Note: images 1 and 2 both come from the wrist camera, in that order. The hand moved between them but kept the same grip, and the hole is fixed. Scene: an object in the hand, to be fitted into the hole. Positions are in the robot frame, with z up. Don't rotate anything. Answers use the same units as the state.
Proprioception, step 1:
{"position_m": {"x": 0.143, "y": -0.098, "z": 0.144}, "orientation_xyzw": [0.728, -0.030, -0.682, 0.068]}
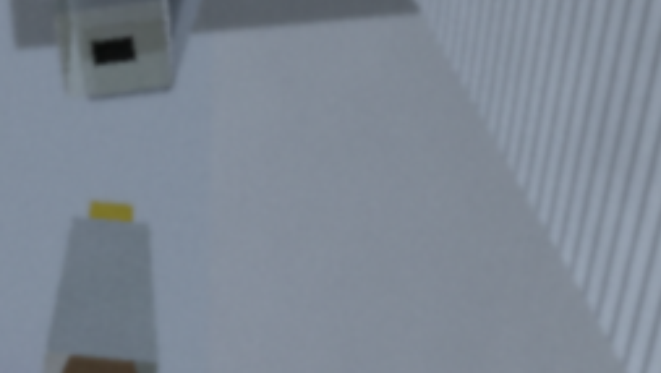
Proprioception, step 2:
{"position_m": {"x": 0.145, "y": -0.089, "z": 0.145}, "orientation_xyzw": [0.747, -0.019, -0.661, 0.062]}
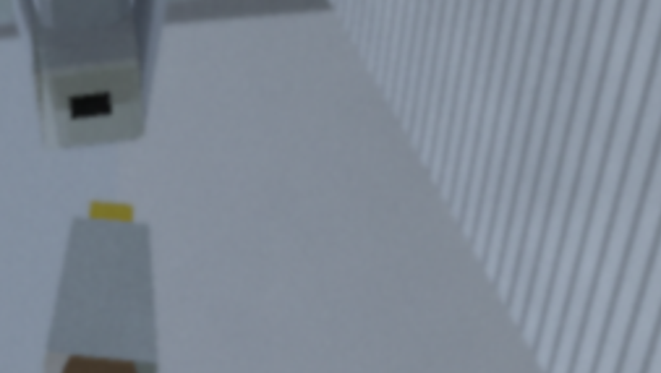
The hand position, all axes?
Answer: {"x": 0.145, "y": -0.089, "z": 0.145}

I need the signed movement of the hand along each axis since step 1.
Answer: {"x": 0.002, "y": 0.009, "z": 0.001}

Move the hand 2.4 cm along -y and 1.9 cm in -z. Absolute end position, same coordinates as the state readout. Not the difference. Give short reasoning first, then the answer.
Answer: Now at {"x": 0.145, "y": -0.089, "z": 0.145}
Move by {"x": 0.000, "y": -0.024, "z": -0.019}
x: 0.145 + 0.000 = 0.145
y: -0.089 - 0.024 = -0.113
z: 0.145 - 0.019 = 0.126
Final answer: {"x": 0.145, "y": -0.113, "z": 0.126}
